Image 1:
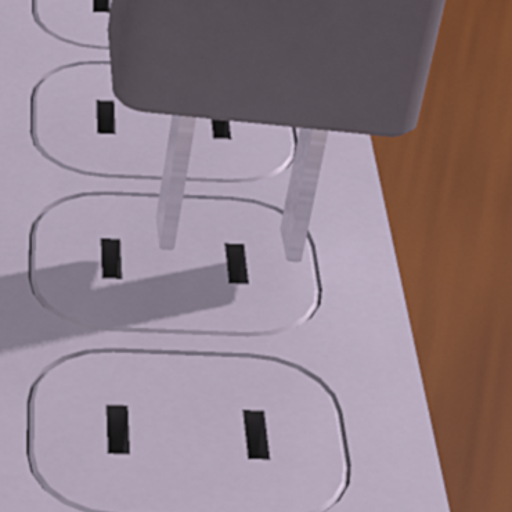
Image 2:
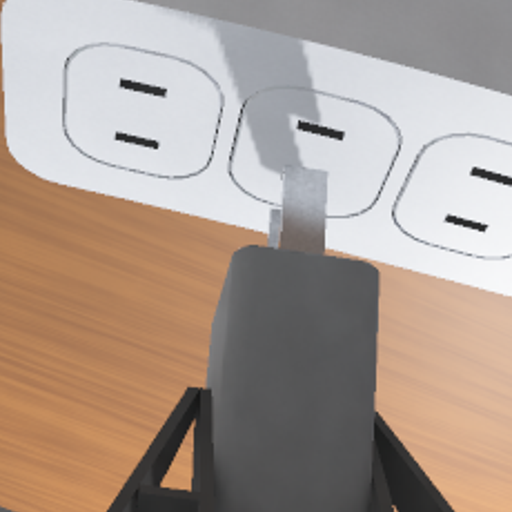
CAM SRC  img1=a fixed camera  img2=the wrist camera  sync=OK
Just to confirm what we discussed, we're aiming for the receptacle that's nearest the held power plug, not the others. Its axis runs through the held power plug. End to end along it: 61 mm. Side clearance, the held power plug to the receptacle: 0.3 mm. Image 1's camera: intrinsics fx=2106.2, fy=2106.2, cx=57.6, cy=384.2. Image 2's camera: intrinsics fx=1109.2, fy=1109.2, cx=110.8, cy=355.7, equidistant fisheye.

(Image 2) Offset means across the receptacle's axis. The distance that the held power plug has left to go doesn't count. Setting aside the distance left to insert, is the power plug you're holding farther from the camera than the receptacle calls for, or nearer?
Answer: Farther
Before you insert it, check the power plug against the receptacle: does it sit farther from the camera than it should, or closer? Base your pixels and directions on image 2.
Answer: Farther
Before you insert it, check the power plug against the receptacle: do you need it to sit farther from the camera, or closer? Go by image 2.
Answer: Closer
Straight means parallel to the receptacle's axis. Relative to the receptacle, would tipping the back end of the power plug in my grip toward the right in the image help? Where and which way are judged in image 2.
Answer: No
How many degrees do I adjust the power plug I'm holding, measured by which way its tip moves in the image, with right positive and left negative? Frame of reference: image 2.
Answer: 6°
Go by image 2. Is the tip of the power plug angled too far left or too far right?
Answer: Too far left
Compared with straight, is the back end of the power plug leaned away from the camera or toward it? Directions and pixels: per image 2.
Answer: Away from the camera
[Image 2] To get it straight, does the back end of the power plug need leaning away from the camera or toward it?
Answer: Toward the camera
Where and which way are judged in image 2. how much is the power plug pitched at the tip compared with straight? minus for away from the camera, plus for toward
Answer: +4°
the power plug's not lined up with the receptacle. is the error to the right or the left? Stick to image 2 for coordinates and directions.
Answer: to the left
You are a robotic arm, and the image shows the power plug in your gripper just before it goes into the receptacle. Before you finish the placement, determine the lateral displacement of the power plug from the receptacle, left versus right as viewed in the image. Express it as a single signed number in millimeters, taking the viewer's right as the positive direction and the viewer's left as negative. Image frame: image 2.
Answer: -1.1 mm
